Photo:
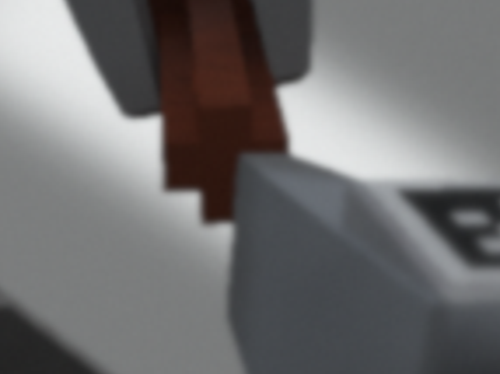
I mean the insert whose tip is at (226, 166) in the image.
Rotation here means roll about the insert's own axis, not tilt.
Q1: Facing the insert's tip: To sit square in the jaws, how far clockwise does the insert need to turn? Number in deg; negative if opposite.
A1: -12.2

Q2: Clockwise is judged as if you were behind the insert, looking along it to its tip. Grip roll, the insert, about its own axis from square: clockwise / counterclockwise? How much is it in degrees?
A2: Counterclockwise, 12.2°

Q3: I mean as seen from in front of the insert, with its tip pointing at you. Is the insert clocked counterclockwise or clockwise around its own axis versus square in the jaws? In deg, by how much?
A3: Clockwise, 12.2°
